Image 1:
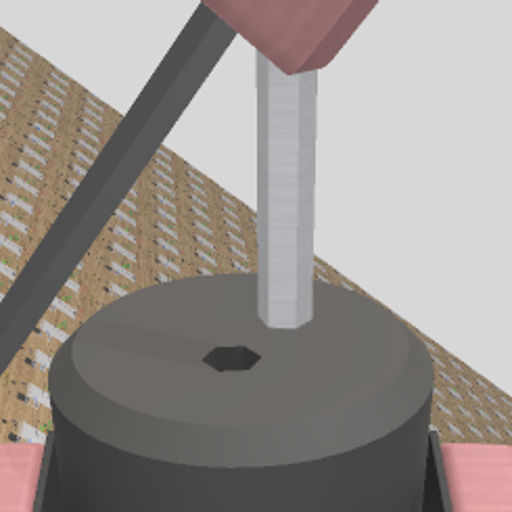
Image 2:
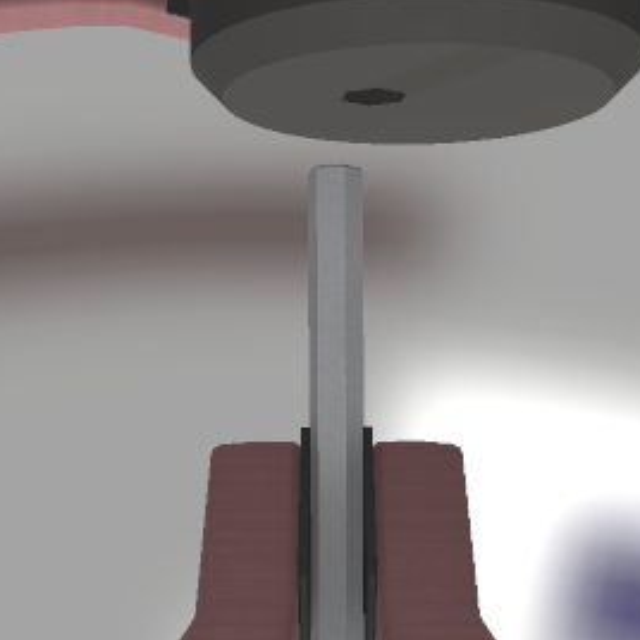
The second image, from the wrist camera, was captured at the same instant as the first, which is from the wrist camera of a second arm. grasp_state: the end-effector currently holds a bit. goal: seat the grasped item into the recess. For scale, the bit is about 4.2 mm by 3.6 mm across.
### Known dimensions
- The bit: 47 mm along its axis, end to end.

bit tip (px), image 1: (284, 320)
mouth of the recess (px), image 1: (231, 358)
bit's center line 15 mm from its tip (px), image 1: (286, 123)
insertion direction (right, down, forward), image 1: [0.01, 0.82, 0.57]
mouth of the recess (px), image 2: (373, 97)
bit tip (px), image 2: (335, 168)
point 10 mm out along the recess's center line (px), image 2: (373, 240)
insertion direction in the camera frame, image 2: [0.00, -1.00, -0.08]
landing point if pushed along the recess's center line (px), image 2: (335, 110)
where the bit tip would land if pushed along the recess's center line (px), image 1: (284, 369)
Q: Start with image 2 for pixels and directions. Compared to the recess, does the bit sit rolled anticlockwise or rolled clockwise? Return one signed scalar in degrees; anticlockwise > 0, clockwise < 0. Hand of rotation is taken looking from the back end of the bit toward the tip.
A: -13
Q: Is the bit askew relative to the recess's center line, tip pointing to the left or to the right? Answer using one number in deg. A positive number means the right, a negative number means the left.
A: 0
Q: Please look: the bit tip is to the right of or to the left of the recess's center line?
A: left
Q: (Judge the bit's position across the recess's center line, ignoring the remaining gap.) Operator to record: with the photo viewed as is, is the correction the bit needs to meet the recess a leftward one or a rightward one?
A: Rightward
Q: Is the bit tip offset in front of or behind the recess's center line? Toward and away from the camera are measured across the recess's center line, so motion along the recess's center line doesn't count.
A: behind
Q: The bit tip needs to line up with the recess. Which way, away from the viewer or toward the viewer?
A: toward
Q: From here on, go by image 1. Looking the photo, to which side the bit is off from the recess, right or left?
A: Right
